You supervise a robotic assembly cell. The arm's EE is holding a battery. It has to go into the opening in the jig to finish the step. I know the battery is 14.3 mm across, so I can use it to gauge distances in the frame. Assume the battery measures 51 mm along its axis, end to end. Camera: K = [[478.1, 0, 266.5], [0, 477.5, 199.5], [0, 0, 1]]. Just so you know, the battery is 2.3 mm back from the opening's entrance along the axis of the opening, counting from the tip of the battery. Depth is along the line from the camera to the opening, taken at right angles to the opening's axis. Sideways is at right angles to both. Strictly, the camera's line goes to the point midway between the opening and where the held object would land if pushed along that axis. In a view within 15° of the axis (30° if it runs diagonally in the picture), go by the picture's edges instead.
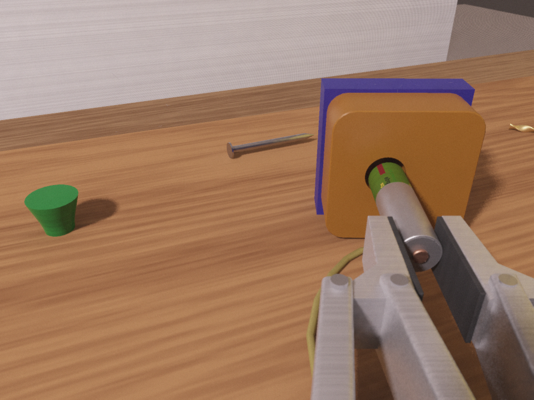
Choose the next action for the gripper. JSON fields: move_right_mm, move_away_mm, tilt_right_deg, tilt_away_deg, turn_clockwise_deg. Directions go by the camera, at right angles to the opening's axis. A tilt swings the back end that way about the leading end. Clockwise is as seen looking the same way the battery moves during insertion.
{"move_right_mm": 0.0, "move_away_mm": 0.2, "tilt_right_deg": 0, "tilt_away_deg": 0, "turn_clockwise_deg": 0}
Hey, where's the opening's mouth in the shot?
[385, 175]
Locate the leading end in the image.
[386, 178]
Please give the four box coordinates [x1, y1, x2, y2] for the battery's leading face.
[368, 162, 404, 193]
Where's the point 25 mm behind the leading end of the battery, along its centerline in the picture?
[400, 211]
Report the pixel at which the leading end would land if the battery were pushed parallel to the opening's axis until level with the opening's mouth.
[385, 175]
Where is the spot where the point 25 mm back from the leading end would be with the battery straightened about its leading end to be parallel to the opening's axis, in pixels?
[400, 211]
